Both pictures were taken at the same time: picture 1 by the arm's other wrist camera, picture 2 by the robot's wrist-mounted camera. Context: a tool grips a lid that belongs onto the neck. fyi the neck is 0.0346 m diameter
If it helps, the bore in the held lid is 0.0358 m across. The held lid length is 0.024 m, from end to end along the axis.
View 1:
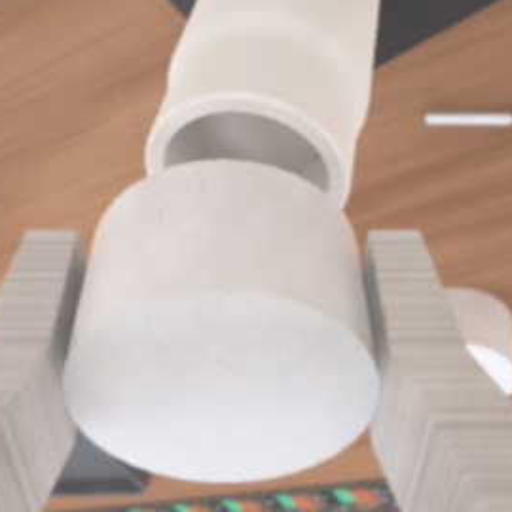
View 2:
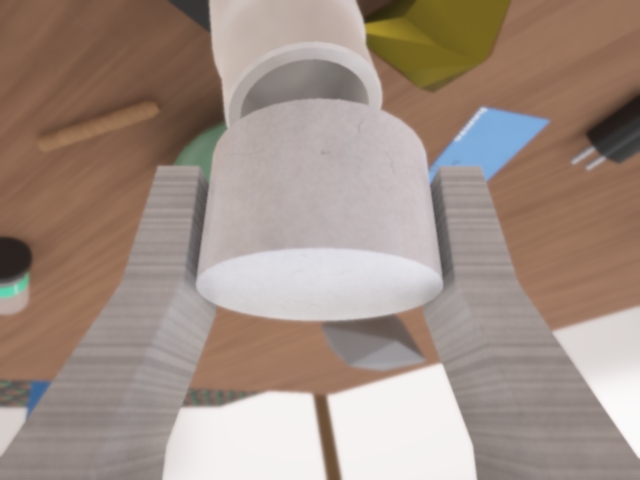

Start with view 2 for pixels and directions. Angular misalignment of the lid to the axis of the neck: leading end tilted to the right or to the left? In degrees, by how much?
Right, 11°

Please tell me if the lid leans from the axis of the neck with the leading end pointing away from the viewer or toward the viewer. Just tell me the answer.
Toward

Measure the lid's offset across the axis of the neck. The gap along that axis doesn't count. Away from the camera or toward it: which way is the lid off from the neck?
toward

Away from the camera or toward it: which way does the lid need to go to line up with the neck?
away
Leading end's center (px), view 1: (225, 264)
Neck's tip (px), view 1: (245, 178)
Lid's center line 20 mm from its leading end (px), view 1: (222, 371)
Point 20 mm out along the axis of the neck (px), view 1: (221, 270)
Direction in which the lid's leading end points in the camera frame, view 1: [0.00, -0.64, 0.77]
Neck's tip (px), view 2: (305, 116)
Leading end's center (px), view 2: (319, 172)
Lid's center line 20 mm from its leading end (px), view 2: (319, 270)
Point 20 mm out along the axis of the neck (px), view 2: (322, 188)
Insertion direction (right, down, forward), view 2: [-0.18, -0.85, 0.50]
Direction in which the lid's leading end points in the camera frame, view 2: [0.00, -0.91, 0.42]
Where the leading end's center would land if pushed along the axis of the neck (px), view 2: (305, 110)
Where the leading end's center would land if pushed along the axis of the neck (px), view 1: (245, 185)

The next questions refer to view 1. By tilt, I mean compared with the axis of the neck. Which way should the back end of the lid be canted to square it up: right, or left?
It should be canted left.

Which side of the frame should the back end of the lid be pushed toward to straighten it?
Left
